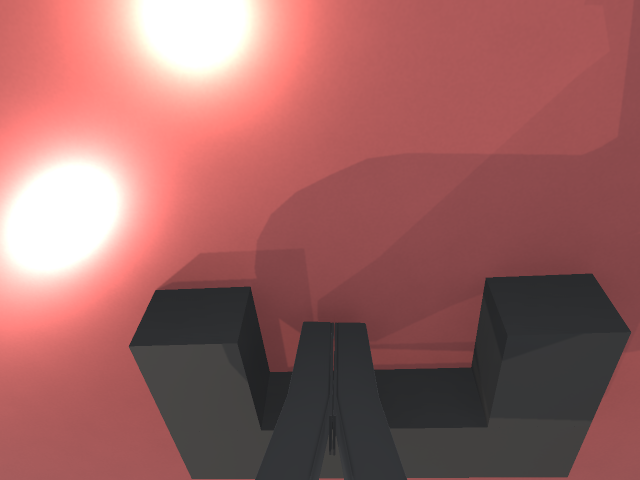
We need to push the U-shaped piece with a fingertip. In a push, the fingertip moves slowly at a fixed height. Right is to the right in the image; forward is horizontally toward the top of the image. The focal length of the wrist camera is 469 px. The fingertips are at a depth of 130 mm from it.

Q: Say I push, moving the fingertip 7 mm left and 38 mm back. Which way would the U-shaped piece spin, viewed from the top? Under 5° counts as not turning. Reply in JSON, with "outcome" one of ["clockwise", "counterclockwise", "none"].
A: {"outcome": "counterclockwise"}

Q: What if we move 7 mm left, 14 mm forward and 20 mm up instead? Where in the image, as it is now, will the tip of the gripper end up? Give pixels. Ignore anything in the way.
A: (304, 367)

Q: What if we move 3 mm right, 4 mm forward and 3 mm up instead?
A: (345, 341)
